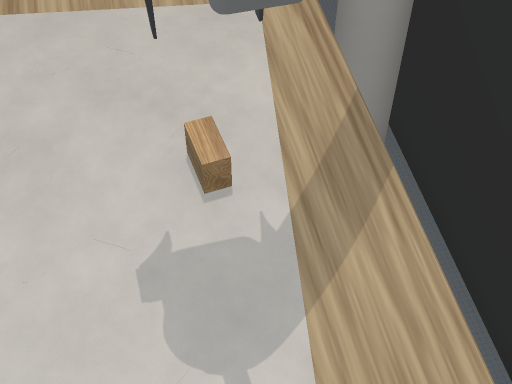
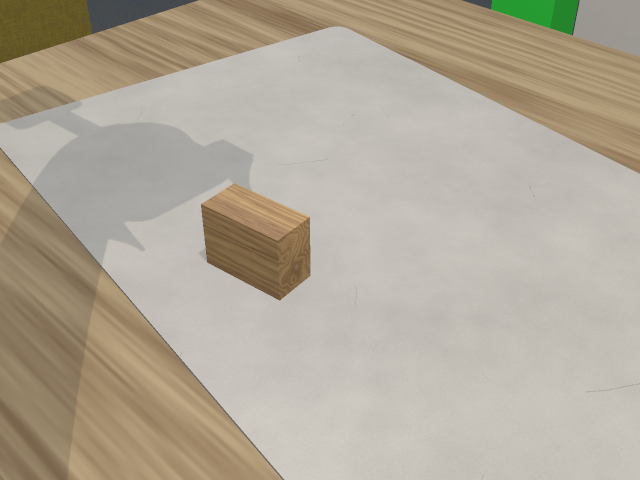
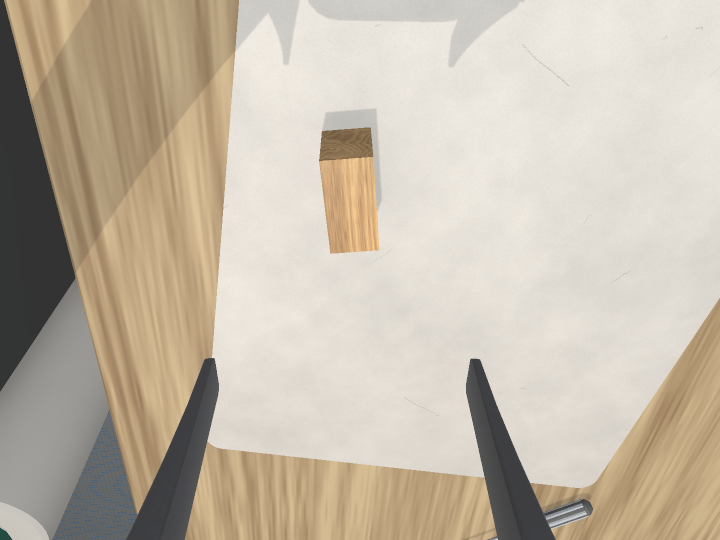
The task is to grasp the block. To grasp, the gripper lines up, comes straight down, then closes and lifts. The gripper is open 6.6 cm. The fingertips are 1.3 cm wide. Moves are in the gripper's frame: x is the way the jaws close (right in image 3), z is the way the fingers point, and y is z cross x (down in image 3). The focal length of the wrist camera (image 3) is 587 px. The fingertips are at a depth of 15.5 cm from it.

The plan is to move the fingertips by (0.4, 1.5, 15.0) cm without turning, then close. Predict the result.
It's held firmly, and lifts cleanly.

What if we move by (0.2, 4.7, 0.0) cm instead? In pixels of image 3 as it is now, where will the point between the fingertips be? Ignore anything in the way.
(349, 482)

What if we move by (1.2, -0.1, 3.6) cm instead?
(380, 290)
